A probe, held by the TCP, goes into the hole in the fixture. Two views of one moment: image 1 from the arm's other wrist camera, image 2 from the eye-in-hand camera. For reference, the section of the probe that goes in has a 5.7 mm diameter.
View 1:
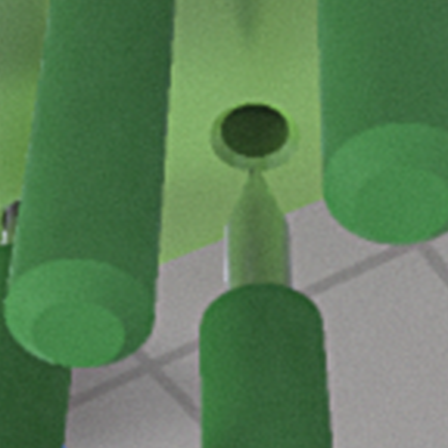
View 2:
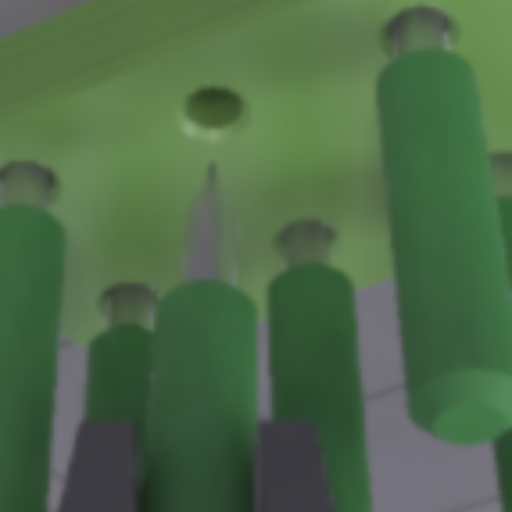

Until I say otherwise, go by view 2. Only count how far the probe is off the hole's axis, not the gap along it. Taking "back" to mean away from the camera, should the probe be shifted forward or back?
forward

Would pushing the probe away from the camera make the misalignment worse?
Yes

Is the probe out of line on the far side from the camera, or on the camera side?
On the far side from the camera, 1.2 mm.

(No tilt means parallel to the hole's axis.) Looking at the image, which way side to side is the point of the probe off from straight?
Right

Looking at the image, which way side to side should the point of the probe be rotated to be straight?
Left

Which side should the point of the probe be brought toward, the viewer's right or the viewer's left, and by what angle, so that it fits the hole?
The viewer's left, 2°
